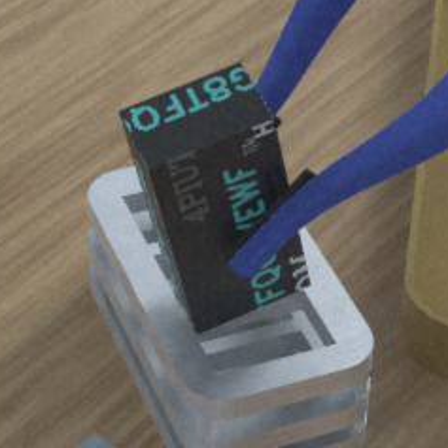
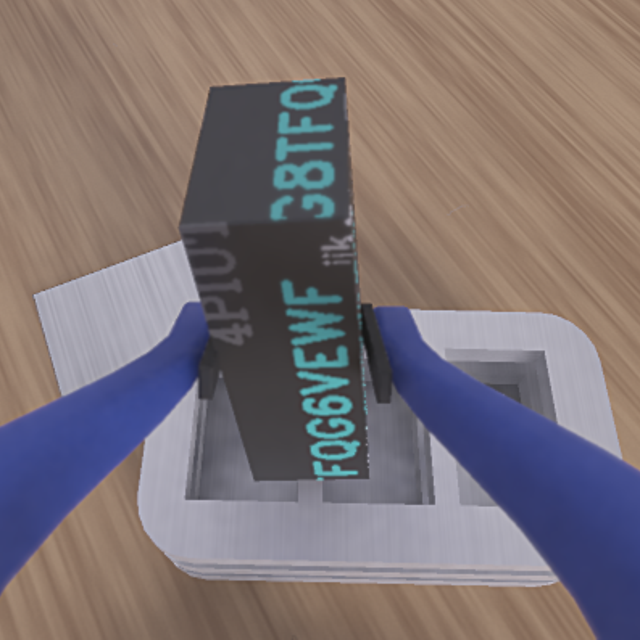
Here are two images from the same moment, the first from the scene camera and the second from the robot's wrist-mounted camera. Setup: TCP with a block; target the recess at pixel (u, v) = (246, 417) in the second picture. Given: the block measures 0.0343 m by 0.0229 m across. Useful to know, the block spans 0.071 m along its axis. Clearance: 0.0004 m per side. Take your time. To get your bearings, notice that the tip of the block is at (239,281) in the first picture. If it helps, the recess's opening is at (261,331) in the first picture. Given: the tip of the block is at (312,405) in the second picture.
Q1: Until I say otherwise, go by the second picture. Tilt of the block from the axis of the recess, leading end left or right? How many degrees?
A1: right, 6 deg
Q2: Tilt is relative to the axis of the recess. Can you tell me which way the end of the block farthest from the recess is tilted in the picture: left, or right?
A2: Left
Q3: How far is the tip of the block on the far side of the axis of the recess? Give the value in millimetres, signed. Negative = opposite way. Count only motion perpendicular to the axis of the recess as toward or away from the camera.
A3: 0.1
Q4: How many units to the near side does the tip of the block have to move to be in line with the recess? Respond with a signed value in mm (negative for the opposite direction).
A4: 0.1
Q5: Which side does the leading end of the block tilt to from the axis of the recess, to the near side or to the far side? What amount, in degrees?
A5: near side, 14 deg
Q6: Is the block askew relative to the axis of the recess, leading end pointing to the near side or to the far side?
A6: near side
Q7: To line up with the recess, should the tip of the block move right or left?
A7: left
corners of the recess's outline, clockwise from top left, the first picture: (187,318), (303,289), (336,343), (217,375)
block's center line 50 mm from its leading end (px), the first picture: (209,167)
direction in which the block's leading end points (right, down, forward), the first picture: [0.11, 0.70, 0.71]
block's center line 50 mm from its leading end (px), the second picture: (286,242)
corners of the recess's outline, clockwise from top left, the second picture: (200,342), (300,345), (297,502), (184,499)
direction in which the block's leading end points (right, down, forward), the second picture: [0.10, 0.74, 0.67]
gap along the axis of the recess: 6.4 mm
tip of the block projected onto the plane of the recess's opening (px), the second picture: (312,414)
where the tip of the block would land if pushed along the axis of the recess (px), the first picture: (238,298)
